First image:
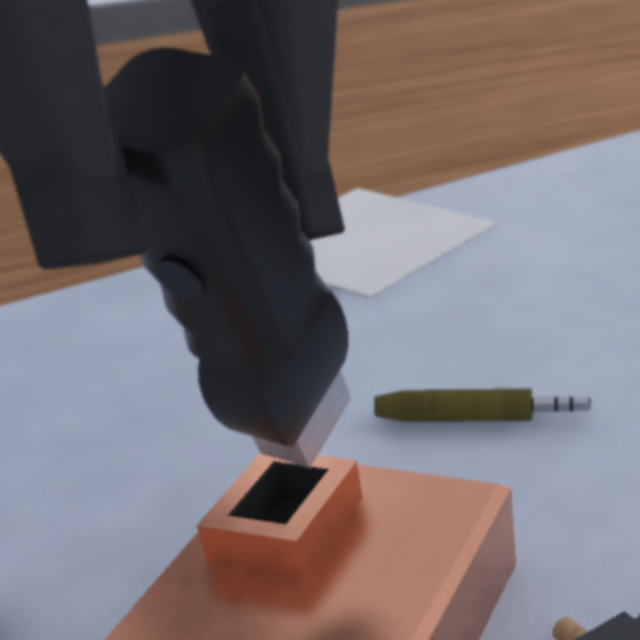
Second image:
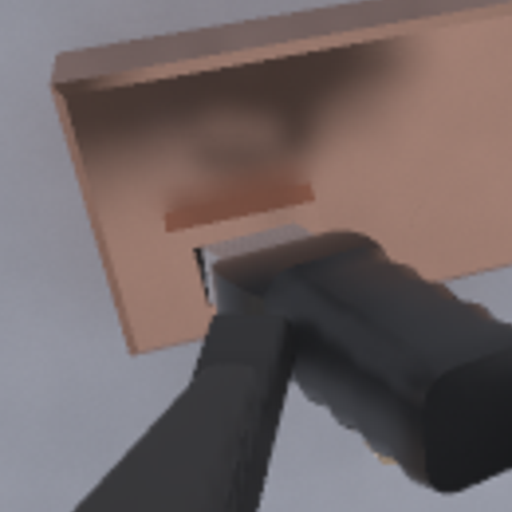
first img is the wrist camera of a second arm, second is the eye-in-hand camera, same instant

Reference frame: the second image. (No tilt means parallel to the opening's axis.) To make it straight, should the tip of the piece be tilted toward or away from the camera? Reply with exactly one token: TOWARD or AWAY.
TOWARD

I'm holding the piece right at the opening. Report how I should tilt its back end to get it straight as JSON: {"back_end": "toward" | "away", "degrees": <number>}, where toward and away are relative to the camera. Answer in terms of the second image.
{"back_end": "away", "degrees": 3.2}

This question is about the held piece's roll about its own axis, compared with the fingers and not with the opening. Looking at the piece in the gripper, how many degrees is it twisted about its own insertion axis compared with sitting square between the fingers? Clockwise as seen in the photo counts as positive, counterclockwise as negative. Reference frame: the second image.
-3.6°

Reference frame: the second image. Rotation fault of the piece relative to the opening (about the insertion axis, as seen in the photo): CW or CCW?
CW

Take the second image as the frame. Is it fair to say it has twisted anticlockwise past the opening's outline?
No

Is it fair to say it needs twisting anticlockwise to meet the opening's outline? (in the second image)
Yes

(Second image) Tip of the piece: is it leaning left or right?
Left.

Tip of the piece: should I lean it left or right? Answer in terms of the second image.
Right.

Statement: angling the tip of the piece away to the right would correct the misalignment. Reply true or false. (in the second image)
true

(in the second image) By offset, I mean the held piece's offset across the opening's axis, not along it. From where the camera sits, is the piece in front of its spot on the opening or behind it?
in front
